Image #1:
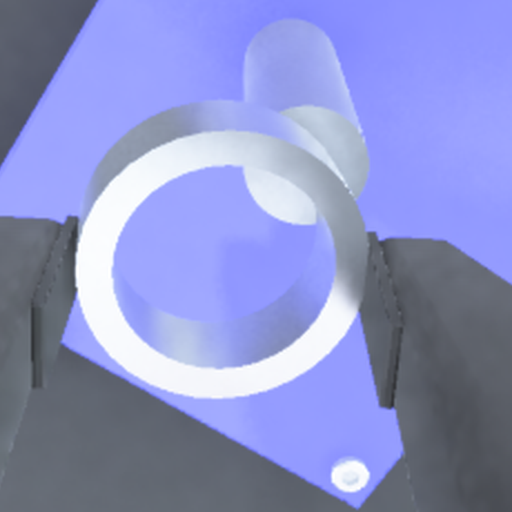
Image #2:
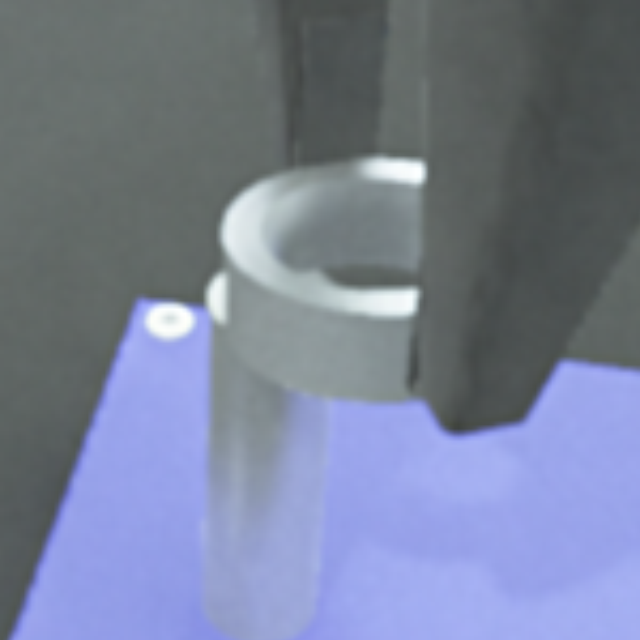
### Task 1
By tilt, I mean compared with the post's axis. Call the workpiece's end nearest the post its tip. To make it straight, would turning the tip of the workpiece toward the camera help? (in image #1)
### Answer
No
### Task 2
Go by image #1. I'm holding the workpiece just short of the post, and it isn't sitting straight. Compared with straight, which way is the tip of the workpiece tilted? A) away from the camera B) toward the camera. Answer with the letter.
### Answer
B
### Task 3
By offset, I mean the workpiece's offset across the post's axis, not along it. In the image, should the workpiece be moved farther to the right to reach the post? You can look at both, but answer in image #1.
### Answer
Yes
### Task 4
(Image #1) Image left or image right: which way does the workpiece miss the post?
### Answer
Image left
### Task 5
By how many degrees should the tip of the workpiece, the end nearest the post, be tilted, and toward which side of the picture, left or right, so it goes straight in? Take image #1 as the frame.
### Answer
7° to the right
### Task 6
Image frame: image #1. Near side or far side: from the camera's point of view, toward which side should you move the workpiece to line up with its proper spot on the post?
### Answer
Near side
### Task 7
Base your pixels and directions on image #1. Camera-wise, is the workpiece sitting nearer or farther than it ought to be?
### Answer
farther
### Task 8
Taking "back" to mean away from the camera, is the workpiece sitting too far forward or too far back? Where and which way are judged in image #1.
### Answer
too far back
